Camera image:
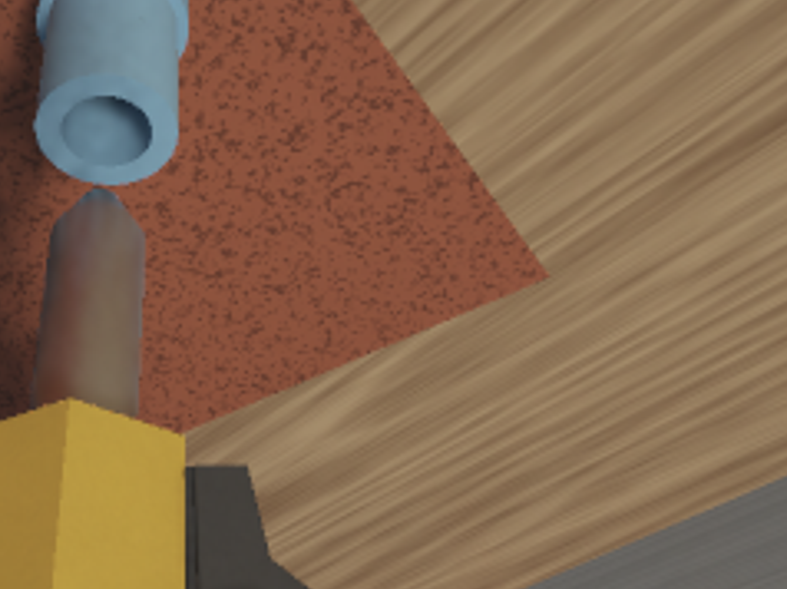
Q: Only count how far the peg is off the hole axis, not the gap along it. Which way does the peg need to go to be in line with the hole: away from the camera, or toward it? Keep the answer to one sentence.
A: It needs to go toward the camera.

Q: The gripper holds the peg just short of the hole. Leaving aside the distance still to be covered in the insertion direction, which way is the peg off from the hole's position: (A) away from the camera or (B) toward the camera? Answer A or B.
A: A

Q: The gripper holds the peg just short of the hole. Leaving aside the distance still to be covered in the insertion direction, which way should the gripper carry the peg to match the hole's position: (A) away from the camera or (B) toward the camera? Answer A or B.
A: B
